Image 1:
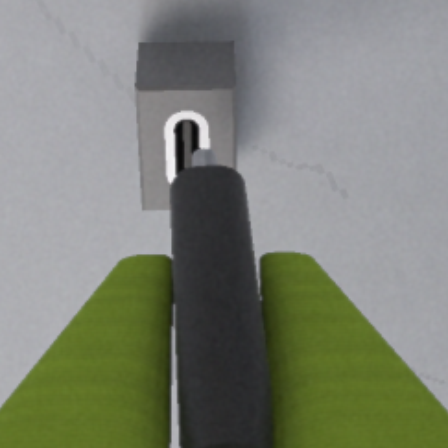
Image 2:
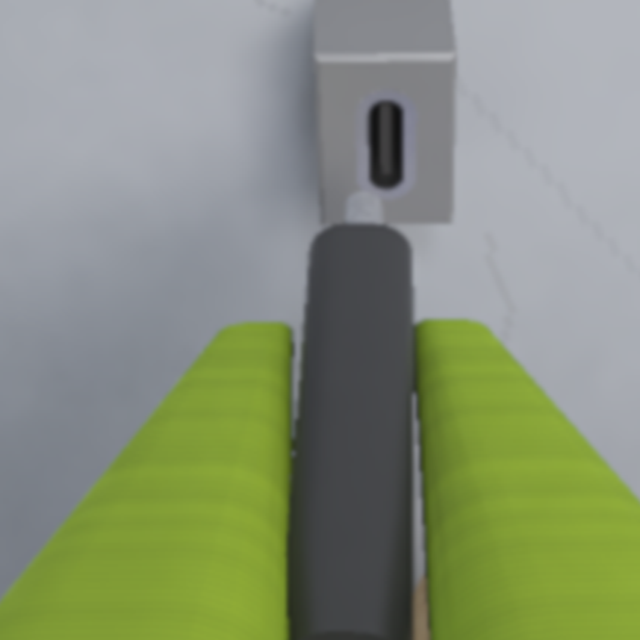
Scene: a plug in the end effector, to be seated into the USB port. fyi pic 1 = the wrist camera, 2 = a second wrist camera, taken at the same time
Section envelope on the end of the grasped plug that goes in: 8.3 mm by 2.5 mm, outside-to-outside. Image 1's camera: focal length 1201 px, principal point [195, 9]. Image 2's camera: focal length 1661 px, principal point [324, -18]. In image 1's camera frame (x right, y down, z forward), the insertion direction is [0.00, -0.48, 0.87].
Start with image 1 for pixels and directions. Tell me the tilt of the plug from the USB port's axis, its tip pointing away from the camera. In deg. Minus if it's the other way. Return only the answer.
0

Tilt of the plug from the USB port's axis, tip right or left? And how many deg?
2° left

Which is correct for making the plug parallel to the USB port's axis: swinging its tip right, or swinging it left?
right

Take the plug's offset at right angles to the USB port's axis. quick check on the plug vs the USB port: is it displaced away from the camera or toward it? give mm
toward the camera, 2 mm

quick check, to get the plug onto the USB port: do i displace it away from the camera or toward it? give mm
away from the camera, 2 mm

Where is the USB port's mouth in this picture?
[187, 151]

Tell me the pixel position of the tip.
[204, 180]

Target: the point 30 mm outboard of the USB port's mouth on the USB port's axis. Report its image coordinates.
[184, 360]

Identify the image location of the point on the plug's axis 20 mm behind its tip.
[216, 322]

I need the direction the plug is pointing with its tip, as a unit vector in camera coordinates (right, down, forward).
[-0.04, -0.48, 0.87]

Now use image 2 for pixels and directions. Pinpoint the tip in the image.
[364, 234]

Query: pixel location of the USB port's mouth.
[386, 145]

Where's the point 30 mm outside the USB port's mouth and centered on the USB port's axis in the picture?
[401, 446]

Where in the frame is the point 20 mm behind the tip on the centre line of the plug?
[356, 443]

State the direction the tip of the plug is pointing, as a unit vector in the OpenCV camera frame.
[0.04, -0.53, 0.85]

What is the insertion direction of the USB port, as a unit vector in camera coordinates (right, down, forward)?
[0.00, -0.52, 0.85]

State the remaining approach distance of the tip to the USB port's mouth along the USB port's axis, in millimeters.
8 mm

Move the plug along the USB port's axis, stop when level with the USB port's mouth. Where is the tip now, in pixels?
[362, 167]

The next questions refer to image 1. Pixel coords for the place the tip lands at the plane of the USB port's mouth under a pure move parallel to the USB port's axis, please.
[204, 135]

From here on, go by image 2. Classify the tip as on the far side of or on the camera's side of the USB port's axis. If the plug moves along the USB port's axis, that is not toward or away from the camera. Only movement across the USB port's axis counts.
far side
